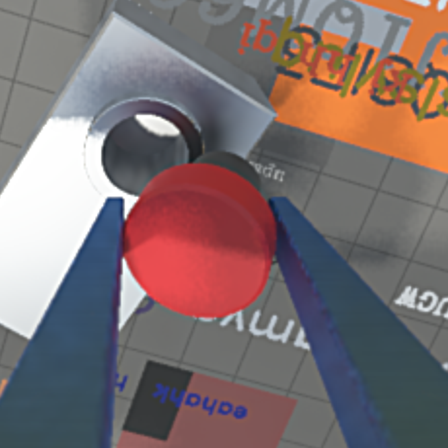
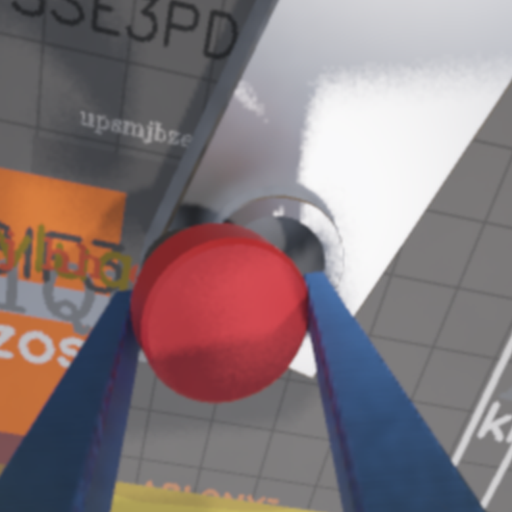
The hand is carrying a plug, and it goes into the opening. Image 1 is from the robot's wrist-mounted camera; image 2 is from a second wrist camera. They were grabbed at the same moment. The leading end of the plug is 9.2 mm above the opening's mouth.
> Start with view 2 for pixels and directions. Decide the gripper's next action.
Tilt the plug's tail end 18 degrees left and 6 degrees to the far side, pivoting on its leading end. Move the plug 20 mm right and 3 mm to the far side. Then slide it straight in.
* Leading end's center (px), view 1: [223, 186]
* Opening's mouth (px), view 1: [144, 156]
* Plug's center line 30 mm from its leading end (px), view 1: [194, 250]
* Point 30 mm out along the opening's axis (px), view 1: [144, 206]
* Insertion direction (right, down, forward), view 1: [0.00, -0.27, 0.96]
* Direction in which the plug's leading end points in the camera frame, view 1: [0.31, -0.32, 0.89]
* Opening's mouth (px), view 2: [275, 264]
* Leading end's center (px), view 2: [184, 271]
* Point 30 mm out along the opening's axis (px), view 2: [284, 327]
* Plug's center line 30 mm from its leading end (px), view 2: [226, 322]
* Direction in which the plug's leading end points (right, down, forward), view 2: [-0.32, -0.43, 0.84]
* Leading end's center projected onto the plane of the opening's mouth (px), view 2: [186, 254]
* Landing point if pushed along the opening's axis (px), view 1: [219, 172]

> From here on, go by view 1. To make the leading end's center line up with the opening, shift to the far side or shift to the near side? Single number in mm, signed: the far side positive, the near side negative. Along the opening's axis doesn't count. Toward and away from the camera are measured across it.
-7

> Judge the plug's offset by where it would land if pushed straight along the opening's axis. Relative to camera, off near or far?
Far

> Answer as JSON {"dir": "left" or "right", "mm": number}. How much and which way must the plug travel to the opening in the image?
{"dir": "left", "mm": 19}
